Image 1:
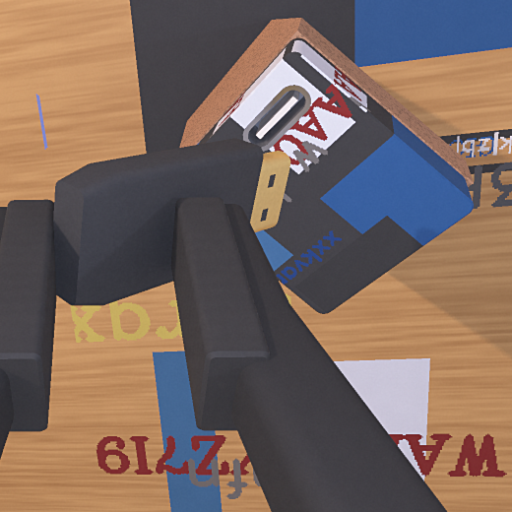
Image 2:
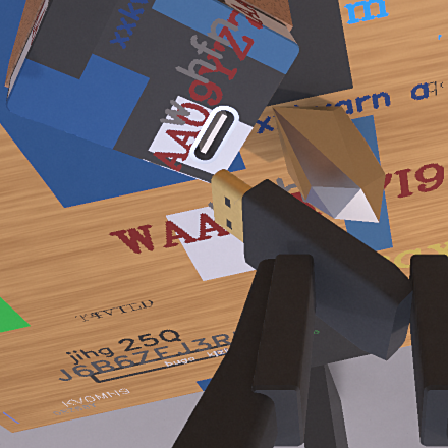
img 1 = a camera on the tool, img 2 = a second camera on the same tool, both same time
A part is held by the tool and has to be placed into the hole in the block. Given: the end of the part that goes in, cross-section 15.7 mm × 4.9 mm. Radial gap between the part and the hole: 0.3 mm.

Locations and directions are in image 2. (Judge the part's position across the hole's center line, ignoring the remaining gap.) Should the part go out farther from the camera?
Yes
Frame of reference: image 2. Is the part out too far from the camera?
No
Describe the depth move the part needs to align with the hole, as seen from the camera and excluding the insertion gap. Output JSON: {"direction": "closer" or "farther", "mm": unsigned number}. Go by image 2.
{"direction": "farther", "mm": 3.3}
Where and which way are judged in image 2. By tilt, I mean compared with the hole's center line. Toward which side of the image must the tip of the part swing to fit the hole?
Right
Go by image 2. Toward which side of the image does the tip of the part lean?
Left
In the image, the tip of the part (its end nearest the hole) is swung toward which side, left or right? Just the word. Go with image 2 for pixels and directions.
left
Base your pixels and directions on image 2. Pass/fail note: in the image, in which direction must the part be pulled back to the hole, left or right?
Right
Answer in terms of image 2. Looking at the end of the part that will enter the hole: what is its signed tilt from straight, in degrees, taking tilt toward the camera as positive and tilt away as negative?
13°
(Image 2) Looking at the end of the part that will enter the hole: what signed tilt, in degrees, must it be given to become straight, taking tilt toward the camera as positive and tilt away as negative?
-13°
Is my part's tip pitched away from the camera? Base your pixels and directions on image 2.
No.
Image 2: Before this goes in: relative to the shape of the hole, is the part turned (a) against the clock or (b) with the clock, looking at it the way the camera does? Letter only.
a
